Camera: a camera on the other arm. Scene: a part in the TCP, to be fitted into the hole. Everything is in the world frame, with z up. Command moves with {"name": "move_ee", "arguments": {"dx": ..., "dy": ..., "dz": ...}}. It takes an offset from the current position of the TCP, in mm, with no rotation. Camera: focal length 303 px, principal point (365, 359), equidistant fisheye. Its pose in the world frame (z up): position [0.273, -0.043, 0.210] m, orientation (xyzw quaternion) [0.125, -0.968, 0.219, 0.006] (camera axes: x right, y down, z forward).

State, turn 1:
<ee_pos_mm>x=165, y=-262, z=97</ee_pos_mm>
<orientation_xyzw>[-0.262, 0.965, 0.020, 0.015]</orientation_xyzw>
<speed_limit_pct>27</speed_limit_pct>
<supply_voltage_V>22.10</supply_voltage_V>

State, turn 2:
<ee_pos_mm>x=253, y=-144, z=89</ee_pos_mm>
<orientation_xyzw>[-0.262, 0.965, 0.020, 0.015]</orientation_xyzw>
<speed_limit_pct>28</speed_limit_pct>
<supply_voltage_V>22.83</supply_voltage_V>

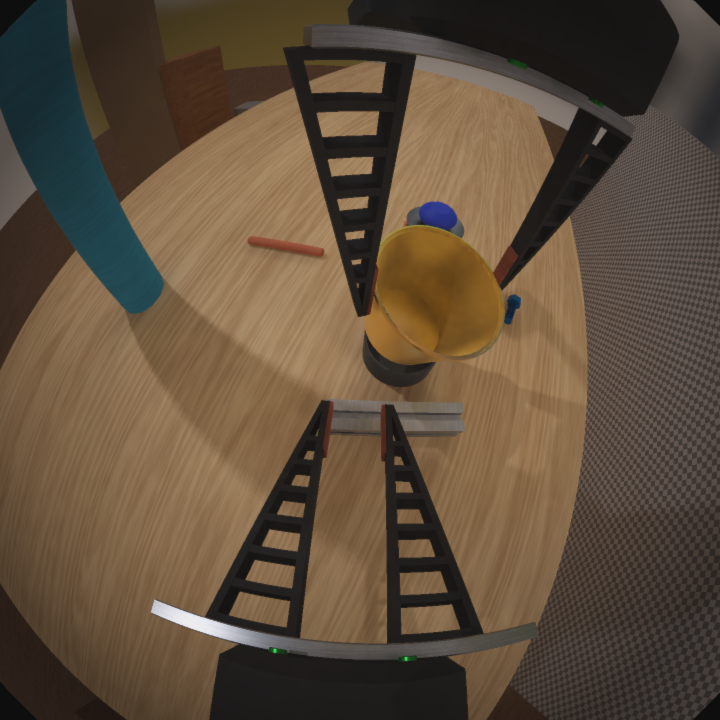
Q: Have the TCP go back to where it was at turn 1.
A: {"name": "move_ee", "arguments": {"dx": -88, "dy": -118, "dz": 8}}
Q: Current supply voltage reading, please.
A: 22.83 V
